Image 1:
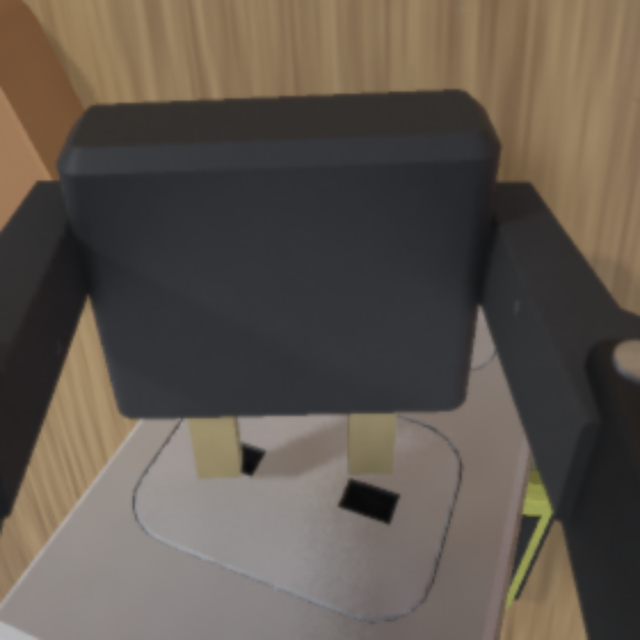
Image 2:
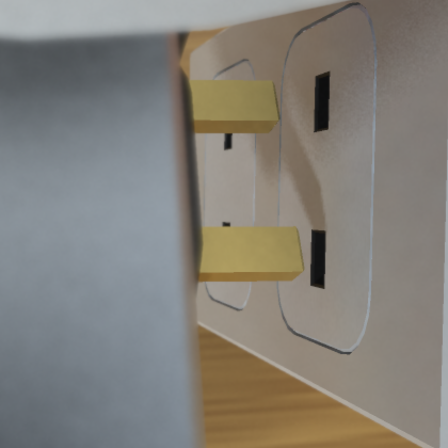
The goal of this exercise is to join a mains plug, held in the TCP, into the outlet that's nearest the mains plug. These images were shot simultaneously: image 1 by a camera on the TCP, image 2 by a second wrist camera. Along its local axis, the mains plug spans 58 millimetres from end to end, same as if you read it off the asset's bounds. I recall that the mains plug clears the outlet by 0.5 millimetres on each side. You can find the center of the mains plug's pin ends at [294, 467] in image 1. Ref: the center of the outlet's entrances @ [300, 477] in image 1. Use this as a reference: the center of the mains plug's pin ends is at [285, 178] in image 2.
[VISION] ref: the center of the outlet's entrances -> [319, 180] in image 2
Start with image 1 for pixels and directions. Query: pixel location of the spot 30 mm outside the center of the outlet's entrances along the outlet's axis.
[304, 328]
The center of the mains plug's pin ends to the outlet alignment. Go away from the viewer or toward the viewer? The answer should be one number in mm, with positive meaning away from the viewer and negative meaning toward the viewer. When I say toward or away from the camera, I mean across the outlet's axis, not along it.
2.9
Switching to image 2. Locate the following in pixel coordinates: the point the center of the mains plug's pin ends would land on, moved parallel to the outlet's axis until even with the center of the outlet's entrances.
[327, 179]
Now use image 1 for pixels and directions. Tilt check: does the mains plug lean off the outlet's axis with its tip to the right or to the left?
Right
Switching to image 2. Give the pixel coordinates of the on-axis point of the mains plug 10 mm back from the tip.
[214, 178]
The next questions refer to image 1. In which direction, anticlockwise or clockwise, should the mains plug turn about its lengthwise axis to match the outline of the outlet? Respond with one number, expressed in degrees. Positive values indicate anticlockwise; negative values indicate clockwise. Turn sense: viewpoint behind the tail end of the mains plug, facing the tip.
-22.4
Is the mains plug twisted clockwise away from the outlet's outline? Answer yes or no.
No
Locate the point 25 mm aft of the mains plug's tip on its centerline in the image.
[288, 344]
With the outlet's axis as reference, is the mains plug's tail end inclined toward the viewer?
Yes
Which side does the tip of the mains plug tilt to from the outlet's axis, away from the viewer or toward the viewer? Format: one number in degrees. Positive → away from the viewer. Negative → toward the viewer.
3.1
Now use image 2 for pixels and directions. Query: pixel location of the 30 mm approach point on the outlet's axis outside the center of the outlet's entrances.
[106, 176]
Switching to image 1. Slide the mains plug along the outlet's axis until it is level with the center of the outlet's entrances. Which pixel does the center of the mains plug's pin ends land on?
[294, 492]
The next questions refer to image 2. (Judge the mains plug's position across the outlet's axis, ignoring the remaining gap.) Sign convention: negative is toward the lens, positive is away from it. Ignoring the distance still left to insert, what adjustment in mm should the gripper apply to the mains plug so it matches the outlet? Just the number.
3.1
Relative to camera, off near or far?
Near
